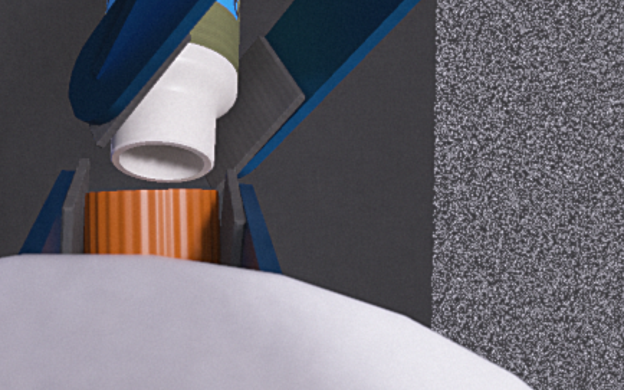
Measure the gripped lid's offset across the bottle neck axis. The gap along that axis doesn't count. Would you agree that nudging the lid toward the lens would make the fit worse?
Yes
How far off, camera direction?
1.1 mm too close to the camera.
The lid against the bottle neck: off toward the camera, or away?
toward the camera
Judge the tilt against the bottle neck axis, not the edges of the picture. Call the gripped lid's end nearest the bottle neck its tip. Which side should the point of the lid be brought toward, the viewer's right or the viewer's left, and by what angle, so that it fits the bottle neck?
The viewer's right, 6°
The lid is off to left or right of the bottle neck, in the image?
Left
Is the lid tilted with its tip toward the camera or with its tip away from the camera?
It's tilted 20° with its tip toward the camera.
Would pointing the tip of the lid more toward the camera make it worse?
Yes
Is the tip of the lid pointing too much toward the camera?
Yes
